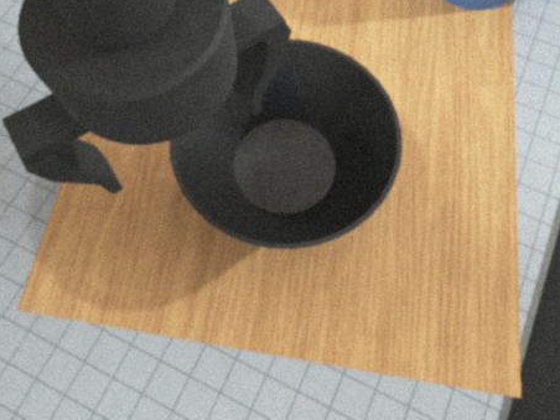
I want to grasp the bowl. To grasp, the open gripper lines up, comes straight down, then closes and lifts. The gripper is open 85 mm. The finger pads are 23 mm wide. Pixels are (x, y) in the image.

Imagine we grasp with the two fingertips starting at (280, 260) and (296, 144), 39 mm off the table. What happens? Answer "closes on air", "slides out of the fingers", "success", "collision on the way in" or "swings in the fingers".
swings in the fingers
